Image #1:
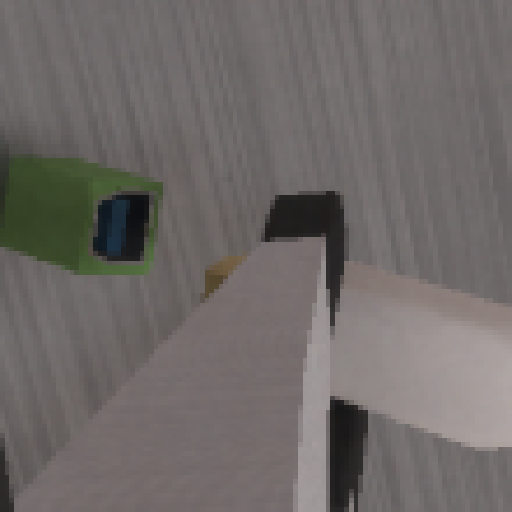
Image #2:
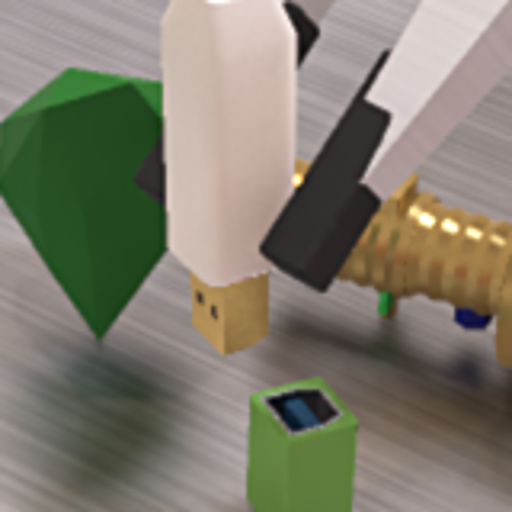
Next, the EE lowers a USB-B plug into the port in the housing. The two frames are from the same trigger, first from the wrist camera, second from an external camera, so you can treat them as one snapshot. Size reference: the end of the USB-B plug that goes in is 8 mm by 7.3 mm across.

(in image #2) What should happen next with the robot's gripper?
Swing the USB-B plug's tail end 2° right, pivoting on its leading end. Turn it 5° clockwise, as seen from its tail end. Shift the USB-B plug 9.6 mm right and 0.9 mm towards the camera. Then slide it straight in.
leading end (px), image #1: (225,289)
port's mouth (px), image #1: (121,227)
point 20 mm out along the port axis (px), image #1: (230,261)
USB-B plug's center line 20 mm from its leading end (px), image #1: (347,328)
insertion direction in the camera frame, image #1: [-0.74, -0.12, 0.66]
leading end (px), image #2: (232,332)
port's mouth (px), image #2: (303,409)
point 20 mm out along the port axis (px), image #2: (310,280)
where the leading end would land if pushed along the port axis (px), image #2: (230,401)
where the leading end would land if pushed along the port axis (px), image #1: (168,270)
